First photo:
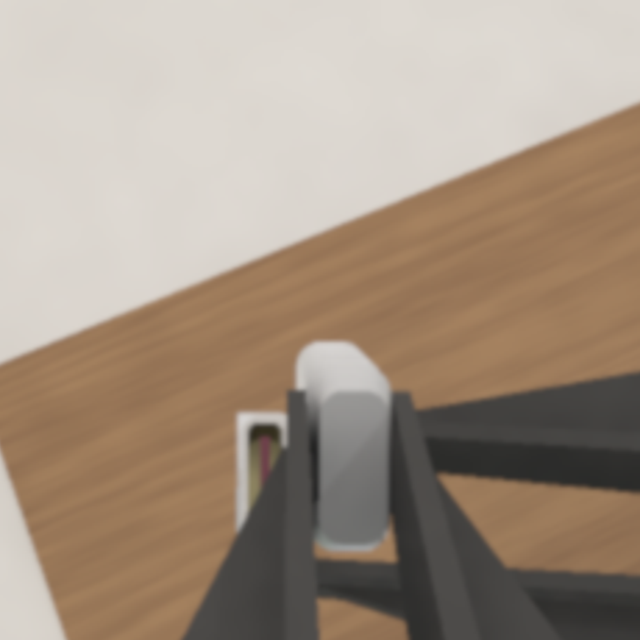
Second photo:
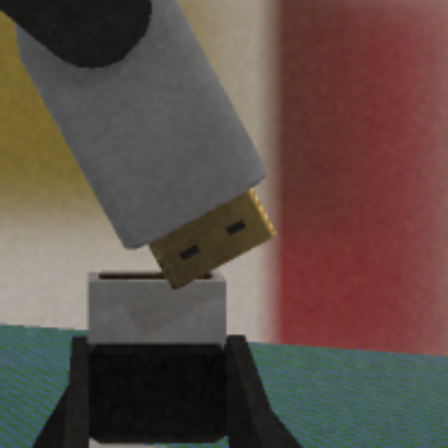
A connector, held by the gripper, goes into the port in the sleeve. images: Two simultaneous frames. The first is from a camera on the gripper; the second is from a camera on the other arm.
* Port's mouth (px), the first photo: (264, 477)
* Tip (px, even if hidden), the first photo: (326, 411)
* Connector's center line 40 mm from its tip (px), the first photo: (351, 461)
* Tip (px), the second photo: (223, 260)
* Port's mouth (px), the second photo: (155, 276)
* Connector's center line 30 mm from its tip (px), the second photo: (119, 68)
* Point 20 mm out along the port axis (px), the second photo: (155, 139)
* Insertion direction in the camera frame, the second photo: [0.01, 1.00, 0.07]
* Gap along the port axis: 3.9 mm
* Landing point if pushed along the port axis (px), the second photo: (223, 288)
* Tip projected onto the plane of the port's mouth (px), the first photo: (325, 420)
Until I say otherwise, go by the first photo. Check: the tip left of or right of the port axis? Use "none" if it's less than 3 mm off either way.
Right
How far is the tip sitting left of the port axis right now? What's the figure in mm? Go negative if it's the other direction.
-8.4
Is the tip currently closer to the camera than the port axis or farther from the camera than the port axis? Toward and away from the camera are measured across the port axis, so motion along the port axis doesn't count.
Farther
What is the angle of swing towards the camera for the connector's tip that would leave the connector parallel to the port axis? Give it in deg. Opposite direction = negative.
28
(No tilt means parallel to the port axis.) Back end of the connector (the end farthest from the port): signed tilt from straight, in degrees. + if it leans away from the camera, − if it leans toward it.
-28°
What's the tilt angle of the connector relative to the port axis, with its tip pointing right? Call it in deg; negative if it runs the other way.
-4
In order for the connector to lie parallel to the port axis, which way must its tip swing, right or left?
Right
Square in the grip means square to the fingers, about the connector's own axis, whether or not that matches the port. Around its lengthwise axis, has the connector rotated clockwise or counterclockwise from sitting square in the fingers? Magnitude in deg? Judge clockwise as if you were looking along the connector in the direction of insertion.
Clockwise, 1°
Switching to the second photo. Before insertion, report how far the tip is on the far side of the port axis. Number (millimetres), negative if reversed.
-8.4
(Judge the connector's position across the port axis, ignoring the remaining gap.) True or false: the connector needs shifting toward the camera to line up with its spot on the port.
False
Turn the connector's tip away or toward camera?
toward
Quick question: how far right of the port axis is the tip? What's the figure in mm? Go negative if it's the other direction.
9.6
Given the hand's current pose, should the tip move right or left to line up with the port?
Left
